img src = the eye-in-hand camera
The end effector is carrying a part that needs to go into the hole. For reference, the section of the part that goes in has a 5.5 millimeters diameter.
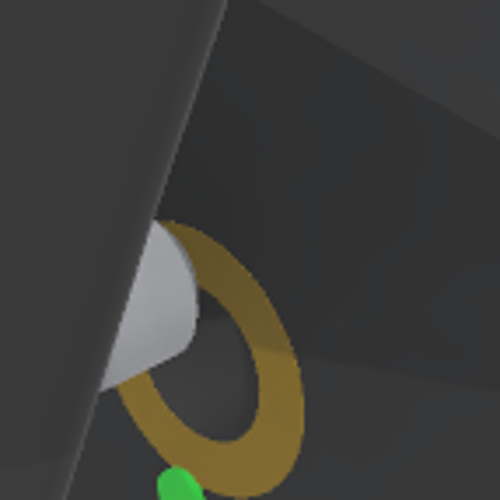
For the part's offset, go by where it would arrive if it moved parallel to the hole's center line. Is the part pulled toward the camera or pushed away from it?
pulled

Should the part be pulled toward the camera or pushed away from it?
pushed

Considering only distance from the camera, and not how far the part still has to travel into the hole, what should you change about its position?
Move it farther from the camera

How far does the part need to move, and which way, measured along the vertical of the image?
3.3 mm toward the bottom
